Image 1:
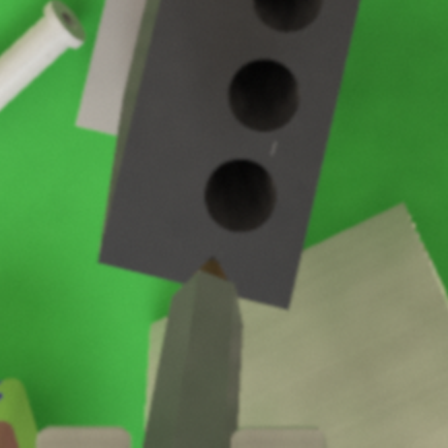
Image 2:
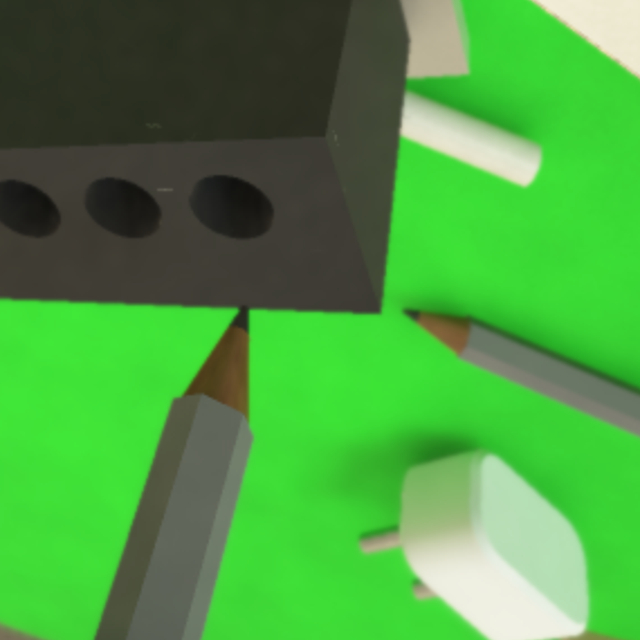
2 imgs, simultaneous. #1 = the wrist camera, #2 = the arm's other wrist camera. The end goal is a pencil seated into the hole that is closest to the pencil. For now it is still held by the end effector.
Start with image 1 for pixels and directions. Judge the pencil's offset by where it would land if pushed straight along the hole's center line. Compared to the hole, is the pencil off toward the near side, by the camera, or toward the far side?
Toward the far side, 2 mm.
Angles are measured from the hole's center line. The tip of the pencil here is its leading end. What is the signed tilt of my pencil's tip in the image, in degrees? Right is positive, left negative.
4.4°
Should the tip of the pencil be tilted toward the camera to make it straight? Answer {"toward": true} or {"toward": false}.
{"toward": true}
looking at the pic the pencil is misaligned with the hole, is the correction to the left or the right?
to the right
